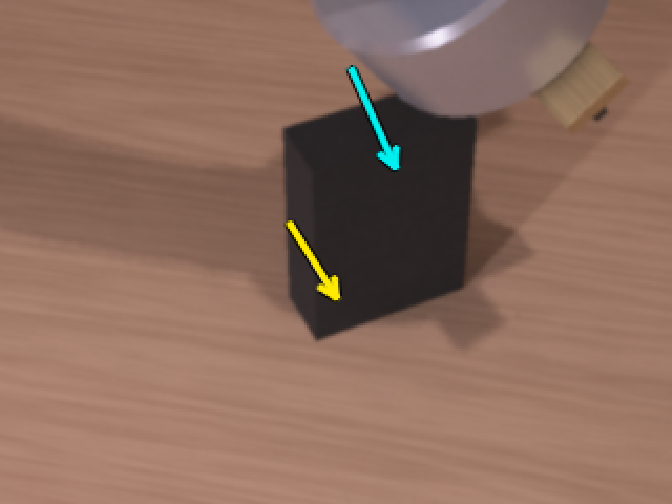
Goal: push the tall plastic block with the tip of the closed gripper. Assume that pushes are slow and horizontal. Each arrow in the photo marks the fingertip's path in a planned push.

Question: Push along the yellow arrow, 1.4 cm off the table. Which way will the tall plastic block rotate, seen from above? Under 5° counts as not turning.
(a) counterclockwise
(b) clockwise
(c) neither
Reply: a

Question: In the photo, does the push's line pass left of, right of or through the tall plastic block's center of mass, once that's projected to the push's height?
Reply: Left of it

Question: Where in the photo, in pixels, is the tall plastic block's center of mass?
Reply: (378, 213)

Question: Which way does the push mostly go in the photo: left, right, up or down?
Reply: down

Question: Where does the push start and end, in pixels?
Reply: From (290, 224) to (336, 297)
